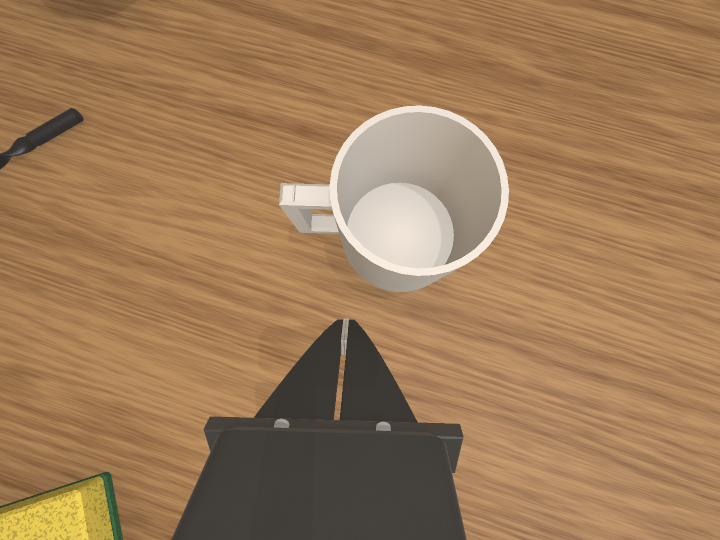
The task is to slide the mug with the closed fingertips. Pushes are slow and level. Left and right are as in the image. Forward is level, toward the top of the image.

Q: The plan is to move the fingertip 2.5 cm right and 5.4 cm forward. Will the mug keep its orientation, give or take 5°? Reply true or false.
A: true

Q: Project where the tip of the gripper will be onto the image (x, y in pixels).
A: (390, 228)

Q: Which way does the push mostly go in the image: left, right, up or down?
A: up

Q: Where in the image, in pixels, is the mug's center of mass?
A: (396, 219)

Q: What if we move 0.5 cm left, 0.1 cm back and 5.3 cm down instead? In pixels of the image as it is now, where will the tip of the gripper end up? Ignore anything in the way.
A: (343, 325)

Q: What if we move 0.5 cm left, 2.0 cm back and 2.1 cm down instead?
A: (338, 358)
